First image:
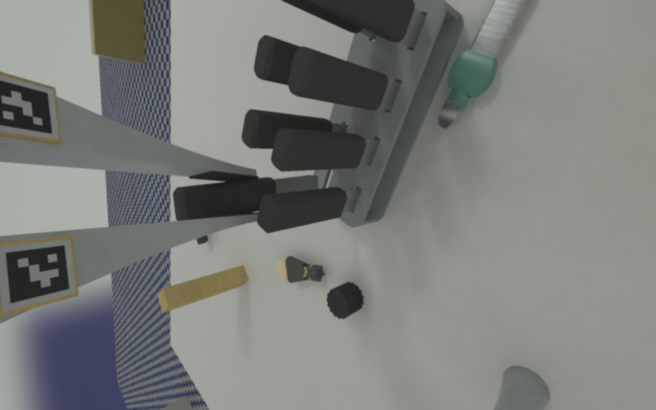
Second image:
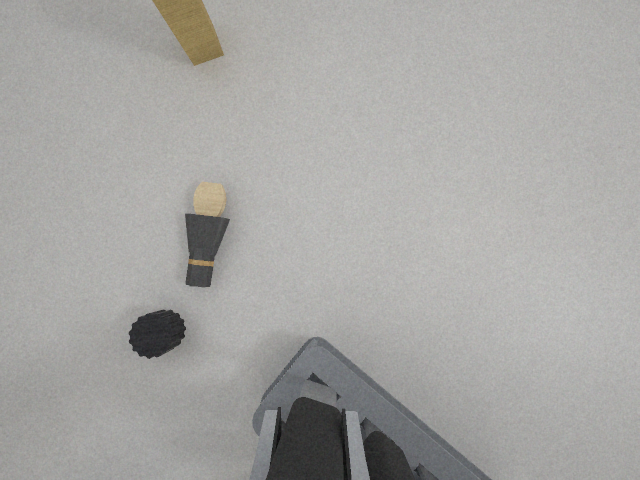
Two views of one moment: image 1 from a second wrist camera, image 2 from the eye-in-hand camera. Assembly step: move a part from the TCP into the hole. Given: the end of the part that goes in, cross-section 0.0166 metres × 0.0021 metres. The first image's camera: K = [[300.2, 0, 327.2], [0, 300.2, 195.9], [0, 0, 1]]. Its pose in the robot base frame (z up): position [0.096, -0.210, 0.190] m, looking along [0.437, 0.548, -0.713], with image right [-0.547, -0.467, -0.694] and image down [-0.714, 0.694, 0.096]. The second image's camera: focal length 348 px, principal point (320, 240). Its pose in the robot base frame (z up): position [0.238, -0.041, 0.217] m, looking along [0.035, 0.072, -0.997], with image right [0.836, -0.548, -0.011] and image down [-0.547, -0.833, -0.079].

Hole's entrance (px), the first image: (327, 181)
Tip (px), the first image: (317, 185)
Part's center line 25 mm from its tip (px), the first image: (291, 189)
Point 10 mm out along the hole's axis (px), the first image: (317, 181)
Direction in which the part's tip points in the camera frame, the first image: [0.71, -0.14, 0.69]
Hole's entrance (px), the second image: (323, 388)
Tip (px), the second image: (320, 385)
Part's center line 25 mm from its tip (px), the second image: (317, 402)
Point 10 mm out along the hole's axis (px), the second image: (324, 395)
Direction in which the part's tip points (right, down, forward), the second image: [0.05, 0.11, 0.99]
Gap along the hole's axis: 6.9 mm
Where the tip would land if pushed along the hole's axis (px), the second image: (320, 380)
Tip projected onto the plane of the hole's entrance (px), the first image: (324, 184)

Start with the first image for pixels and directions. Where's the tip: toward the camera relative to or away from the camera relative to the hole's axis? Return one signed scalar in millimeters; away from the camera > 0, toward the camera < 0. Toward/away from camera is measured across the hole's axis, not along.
3.5

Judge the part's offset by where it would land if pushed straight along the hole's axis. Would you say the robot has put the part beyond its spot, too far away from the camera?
Yes

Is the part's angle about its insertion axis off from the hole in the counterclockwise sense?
Yes.

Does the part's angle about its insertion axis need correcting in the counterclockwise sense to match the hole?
No.

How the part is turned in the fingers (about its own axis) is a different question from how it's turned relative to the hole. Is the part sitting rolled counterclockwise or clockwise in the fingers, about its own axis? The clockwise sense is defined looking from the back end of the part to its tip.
Clockwise

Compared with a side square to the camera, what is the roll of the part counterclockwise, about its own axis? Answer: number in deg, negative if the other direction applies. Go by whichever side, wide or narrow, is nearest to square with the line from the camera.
-10

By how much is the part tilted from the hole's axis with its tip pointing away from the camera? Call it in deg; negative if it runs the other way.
-1
